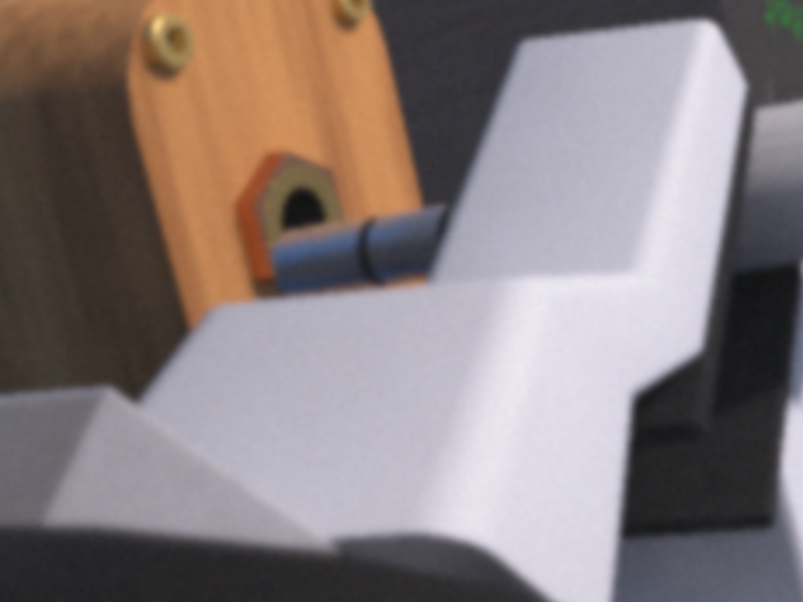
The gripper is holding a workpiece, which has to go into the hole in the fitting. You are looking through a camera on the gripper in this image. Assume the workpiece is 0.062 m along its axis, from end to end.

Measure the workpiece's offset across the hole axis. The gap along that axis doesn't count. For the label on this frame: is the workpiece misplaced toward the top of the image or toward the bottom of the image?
Bottom

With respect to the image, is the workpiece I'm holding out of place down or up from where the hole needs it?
down

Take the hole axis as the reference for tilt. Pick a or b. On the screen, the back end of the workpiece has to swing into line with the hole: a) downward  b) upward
a

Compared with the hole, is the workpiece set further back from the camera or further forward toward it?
Further forward

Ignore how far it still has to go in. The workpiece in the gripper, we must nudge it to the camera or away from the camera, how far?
Away from the camera, 12 mm.
